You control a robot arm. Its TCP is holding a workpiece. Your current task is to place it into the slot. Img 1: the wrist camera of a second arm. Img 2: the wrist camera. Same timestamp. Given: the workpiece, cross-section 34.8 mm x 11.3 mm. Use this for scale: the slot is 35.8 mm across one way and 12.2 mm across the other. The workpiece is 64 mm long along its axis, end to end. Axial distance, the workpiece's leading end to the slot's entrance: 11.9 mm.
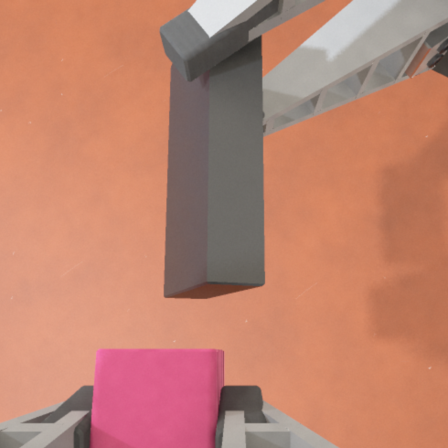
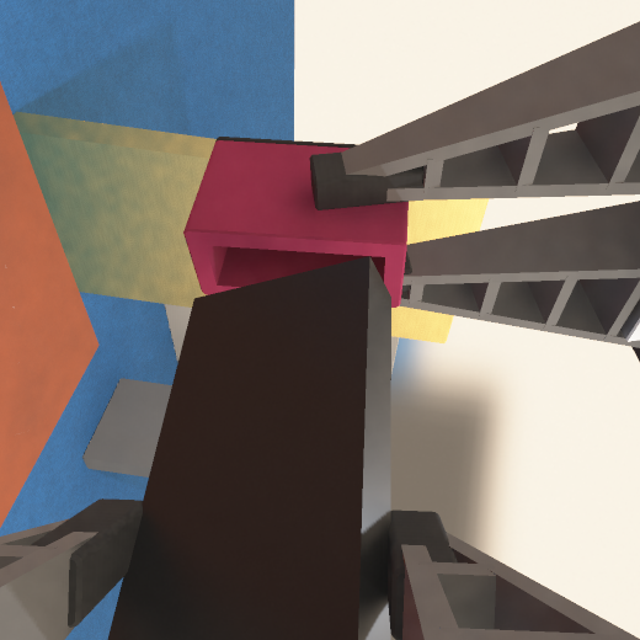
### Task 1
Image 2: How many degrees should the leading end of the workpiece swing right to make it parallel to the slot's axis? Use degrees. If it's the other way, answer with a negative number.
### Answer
+2
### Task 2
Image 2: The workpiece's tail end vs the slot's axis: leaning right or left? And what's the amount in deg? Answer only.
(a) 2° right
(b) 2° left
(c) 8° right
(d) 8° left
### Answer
a
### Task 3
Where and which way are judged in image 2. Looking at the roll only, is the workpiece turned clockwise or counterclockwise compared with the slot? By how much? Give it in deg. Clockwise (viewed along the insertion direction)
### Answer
Counterclockwise, 22°
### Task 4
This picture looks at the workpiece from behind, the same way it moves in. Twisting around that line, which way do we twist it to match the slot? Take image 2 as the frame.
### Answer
Clockwise.
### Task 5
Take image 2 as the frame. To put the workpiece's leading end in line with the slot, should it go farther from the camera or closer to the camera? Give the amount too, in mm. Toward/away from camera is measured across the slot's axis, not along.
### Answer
Farther, 7 mm
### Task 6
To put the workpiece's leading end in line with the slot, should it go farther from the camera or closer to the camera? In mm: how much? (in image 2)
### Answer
Farther, 7 mm
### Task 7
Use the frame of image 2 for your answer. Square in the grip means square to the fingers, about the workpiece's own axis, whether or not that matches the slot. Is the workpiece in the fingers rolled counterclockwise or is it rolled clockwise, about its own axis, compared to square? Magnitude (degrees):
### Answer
Counterclockwise, 22°
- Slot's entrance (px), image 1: (174,349)
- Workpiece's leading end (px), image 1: (206,293)
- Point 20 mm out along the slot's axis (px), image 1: (177,257)
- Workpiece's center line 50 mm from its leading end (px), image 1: (209,82)
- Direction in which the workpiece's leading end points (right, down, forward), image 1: [0.00, 0.98, -0.19]
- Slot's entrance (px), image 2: (297,271)
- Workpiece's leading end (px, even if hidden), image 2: (291,295)
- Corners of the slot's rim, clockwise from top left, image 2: (205,245), (385,257), (382,296), (216,285)
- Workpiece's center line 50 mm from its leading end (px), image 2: (254,581)
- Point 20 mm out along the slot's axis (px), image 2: (282,352)
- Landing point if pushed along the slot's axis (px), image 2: (300,249)
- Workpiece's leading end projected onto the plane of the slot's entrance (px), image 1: (205,349)
